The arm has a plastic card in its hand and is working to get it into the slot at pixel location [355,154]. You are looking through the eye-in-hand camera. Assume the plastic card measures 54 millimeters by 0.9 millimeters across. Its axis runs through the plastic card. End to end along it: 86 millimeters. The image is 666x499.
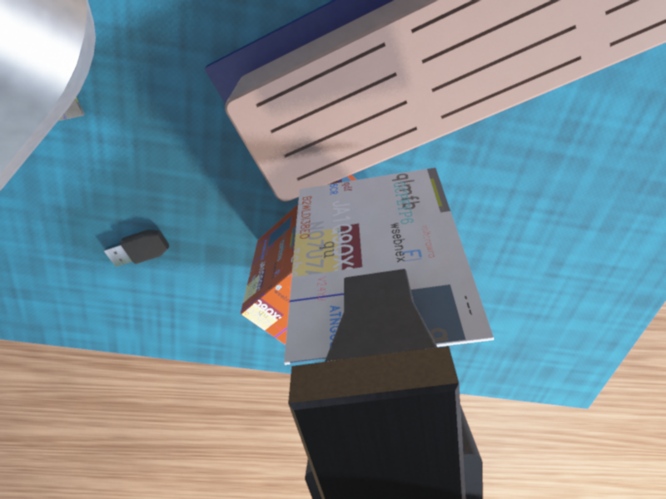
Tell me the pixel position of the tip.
(366, 179)

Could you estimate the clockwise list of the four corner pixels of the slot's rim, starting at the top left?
(297, 177), (414, 127), (415, 130), (299, 180)

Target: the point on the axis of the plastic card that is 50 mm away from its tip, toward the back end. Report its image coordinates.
(376, 261)

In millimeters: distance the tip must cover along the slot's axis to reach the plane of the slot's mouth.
16.1 mm

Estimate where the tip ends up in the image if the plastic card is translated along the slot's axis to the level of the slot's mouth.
(364, 162)

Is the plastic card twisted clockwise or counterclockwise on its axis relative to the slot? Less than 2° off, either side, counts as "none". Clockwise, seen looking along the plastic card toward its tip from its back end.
Clockwise

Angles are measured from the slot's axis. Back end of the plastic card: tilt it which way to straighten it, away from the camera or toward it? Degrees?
Toward the camera, 5°

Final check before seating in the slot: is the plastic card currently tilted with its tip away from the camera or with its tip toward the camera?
It is tilted with its tip 5° toward the camera.

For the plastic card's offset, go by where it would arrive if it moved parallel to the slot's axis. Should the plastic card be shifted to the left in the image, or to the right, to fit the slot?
It should be shifted to the left.

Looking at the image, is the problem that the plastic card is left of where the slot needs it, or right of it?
It's right of it.

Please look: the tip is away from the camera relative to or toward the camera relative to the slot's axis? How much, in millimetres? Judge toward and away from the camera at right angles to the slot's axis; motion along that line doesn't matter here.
Away, 4.1 mm

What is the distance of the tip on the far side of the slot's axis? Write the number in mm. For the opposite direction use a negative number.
+4.1
